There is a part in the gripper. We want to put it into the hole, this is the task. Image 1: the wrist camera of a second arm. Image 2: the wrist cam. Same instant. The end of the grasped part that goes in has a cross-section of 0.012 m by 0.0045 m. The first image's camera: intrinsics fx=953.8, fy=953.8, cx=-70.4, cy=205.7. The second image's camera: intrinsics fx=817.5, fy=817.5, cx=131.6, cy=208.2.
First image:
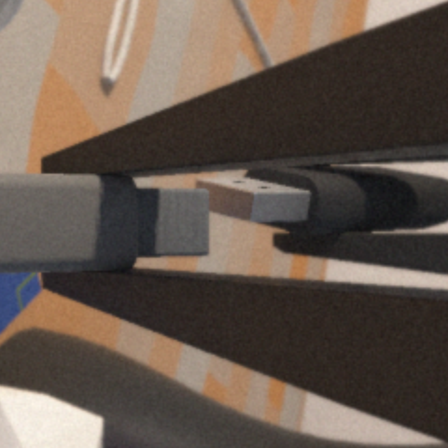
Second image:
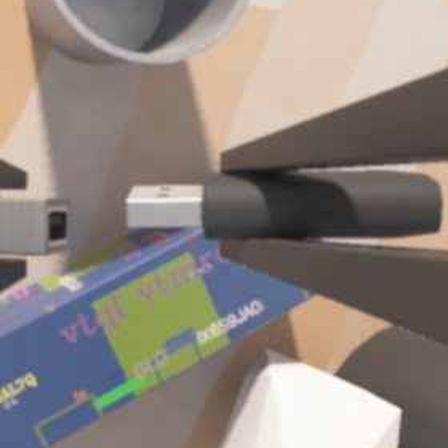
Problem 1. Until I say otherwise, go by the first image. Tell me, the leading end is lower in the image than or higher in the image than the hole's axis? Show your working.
Leading end at (222, 199), hole at (167, 222)
Gap along the axis ≈ 11.7 mm
Pushed straight in, it lands at (160, 199)
Its miss has a component of 23.4 px up in the image
Scale that way ≈ 7.03 px/mm
Offset = 23.4 / 7.03 = 3.3 mm
Answer: Higher

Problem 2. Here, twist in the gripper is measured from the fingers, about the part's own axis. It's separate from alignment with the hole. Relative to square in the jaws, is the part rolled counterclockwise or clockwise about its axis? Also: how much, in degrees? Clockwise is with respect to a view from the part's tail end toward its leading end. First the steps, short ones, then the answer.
Across its leading end, its midline runs from (220, 214) to (224, 184)
Square in the fingers, that would run from (222, 214) to (221, 184)
So it's rolled about 12° counterclockwise
Answer: Counterclockwise, 12°

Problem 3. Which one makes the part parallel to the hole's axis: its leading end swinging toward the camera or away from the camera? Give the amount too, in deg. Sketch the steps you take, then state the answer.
Leading end at (222, 199)
30 mm back along its center line: (352, 198)
If it were straight, that would be at (361, 201)
The difference has a component of 8.3 px away from the camera
At about 5.21 px/mm, that's 8.3 / 5.21 = 1.6 mm
Its tail end leans asin(1.6 / 30) = 3° that way, so its leading end points toward the camera
Answer: Away, 3°

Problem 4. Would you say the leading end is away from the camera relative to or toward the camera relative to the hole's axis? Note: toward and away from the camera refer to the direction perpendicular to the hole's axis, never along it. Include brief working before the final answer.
The first image: leading end at (222, 199), hole at (167, 222)
The second image: leading end at (130, 206), hole at (58, 225)
Let g be the gap along the axis, d the offset away from the first image's camera, and s the offset downward in the first image
s ≈ -3.3 mm
In the first image it looks 7.9 mm out along the axis: 0.76 g - 0.65 d - 0.01 s = 7.9
In the second image it looks 11.7 mm out along the axis: 0.97 g + 0.25 d + 0.01 s = 11.7
Solving: g = 11.7 mm, d = 1.6 mm
Answer: Away

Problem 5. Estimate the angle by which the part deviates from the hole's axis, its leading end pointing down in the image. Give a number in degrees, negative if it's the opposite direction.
1

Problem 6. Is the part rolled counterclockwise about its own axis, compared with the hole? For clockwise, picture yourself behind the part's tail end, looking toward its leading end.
Yes

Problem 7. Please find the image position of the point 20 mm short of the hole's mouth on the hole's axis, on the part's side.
(270, 222)

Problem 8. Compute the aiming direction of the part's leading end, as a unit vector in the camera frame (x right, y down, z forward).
[-0.87, 0.01, -0.50]

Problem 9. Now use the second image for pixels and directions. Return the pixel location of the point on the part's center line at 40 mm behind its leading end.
(379, 203)

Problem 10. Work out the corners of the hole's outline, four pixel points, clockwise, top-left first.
(48, 211), (67, 210), (67, 239), (48, 242)

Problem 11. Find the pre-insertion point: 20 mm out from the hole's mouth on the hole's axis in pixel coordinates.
(179, 227)

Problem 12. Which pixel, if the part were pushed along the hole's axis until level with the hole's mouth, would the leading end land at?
(60, 205)
